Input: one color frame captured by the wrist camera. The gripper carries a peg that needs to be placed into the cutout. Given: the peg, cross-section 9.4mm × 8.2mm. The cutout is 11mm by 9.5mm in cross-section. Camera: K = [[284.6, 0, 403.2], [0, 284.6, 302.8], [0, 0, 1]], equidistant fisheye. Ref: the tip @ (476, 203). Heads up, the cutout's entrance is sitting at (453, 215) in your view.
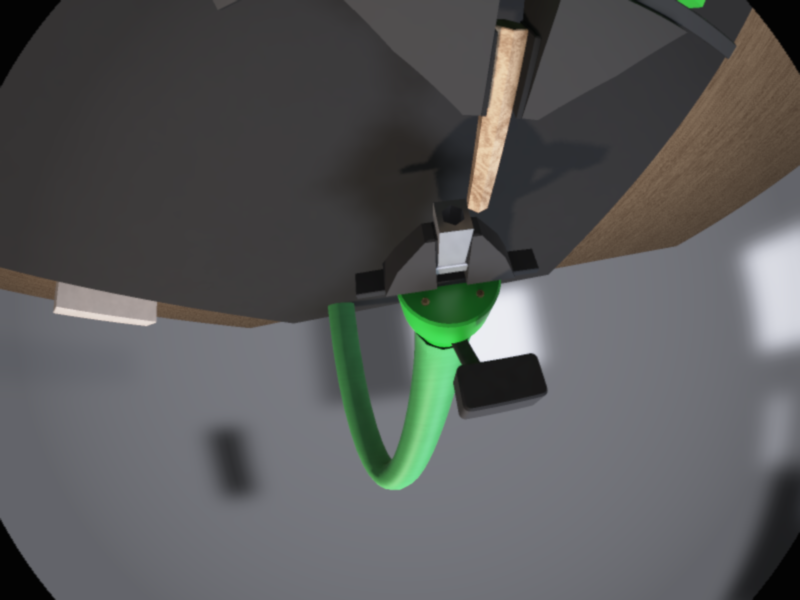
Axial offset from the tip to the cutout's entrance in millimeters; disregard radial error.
7.5 mm
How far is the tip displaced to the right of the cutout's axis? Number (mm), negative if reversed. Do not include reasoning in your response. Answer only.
9.3
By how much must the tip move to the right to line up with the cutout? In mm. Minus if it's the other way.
-9.3
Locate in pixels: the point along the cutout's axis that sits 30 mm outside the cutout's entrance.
(457, 170)
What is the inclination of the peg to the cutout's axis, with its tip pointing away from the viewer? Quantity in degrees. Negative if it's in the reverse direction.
-1
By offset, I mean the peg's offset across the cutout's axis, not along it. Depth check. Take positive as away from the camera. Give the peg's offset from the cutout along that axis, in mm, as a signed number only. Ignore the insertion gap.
+3.1
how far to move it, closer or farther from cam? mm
closer, 3.1 mm
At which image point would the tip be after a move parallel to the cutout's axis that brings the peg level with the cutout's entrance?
(474, 213)
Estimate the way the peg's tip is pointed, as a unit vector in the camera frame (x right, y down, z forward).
[0.09, 0.27, 0.96]
